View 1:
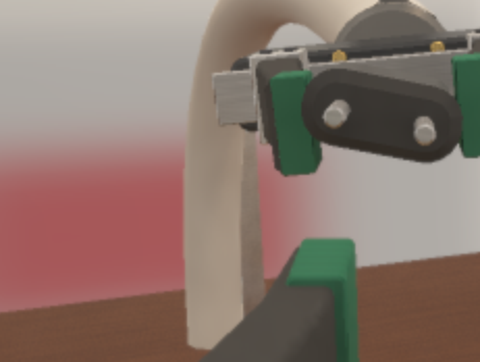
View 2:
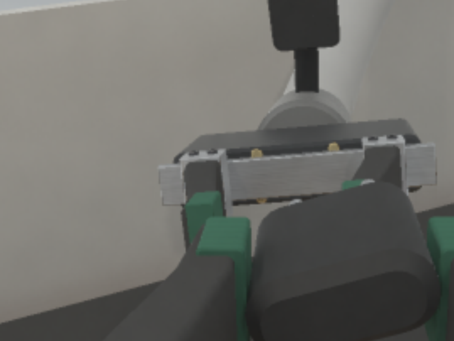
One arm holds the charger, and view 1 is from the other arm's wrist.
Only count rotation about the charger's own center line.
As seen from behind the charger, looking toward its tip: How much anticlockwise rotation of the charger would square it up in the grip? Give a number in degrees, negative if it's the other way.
-17
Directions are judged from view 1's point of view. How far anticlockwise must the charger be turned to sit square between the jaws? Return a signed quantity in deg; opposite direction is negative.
17
